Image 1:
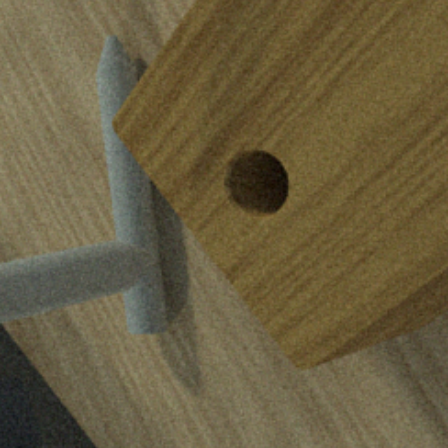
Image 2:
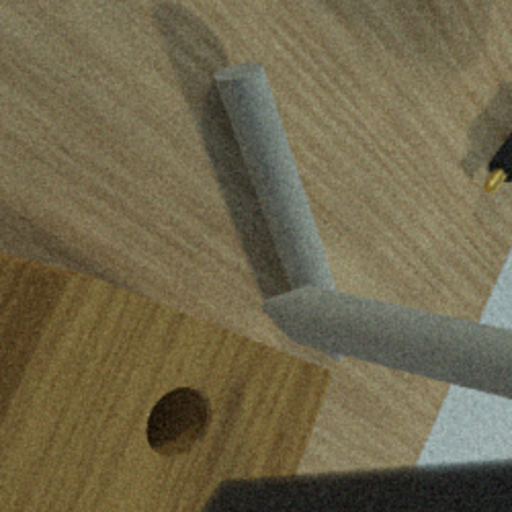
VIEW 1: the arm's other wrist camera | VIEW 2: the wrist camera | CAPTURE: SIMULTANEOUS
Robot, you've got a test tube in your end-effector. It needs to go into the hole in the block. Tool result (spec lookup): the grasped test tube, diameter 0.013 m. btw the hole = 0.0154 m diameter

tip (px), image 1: [151, 258]
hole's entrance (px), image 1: [256, 184]
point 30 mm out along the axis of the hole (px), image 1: [164, 201]
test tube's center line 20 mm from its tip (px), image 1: [92, 271]
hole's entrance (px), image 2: [179, 422]
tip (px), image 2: [268, 305]
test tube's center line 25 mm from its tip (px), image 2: [351, 325]
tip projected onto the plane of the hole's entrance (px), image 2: [240, 299]
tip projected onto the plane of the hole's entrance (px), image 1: [176, 252]

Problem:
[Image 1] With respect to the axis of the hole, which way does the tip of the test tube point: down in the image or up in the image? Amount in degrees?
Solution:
0 degrees

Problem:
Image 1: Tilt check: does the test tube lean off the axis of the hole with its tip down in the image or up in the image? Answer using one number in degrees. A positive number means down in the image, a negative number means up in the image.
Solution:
0

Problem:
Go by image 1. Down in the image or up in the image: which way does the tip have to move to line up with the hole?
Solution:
up

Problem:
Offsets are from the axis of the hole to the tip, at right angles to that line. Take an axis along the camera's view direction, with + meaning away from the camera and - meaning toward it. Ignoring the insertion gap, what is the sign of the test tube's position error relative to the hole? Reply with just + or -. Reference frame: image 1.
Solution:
+

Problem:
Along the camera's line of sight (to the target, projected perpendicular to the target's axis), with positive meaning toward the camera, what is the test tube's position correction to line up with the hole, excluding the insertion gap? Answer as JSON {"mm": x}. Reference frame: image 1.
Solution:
{"mm": 27.4}

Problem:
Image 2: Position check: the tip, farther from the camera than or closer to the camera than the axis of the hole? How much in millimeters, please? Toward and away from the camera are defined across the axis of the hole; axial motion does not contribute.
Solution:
3.9 mm farther

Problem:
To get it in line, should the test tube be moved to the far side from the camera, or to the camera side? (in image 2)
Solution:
To the camera side, 3.9 mm.
